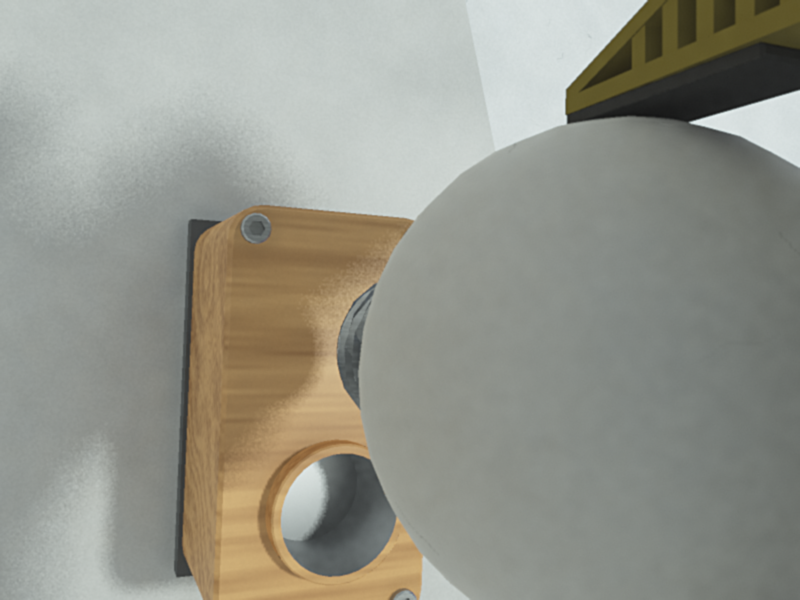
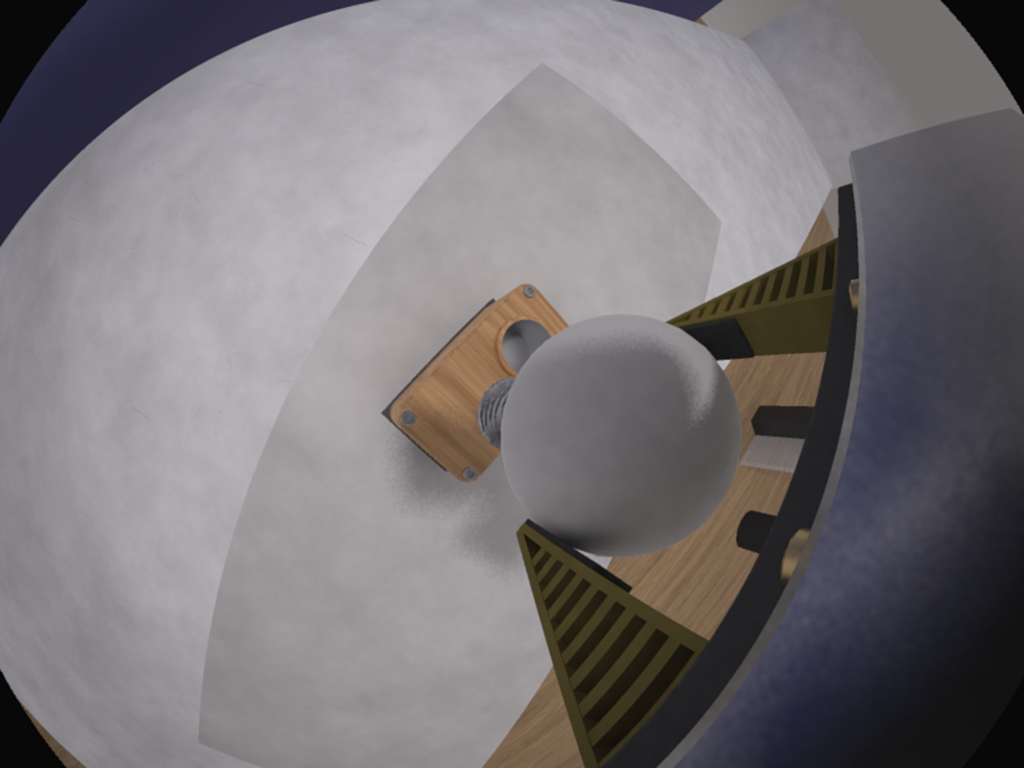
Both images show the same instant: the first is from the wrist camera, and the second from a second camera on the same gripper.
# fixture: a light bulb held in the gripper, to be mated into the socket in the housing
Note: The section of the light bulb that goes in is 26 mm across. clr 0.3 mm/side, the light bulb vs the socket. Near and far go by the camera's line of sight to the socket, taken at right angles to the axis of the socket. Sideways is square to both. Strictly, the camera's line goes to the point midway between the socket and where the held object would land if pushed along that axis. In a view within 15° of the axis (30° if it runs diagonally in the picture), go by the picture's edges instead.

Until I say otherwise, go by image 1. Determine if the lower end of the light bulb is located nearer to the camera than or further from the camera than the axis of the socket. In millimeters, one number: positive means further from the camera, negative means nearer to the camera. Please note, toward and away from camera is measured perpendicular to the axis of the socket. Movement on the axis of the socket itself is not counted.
-18.4
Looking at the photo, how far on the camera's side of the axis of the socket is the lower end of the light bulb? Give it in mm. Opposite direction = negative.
+18.4
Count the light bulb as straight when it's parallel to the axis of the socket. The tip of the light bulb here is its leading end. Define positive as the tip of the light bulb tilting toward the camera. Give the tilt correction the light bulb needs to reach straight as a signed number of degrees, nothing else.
3
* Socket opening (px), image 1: [341, 514]
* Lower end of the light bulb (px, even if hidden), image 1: [405, 351]
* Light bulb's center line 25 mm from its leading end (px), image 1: [470, 359]
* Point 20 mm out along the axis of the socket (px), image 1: [375, 542]
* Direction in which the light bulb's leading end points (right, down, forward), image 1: [-0.36, 0.02, 0.93]
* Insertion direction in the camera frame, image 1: [-0.40, 0.00, 0.92]
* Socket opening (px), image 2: [528, 347]
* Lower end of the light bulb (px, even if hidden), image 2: [510, 413]
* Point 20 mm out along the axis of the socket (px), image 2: [549, 341]
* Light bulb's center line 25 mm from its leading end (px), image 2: [546, 421]
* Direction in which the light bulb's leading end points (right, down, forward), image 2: [-0.42, -0.04, 0.91]
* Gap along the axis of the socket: 35.9 mm
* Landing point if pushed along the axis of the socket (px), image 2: [478, 410]
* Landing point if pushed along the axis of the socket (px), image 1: [337, 340]
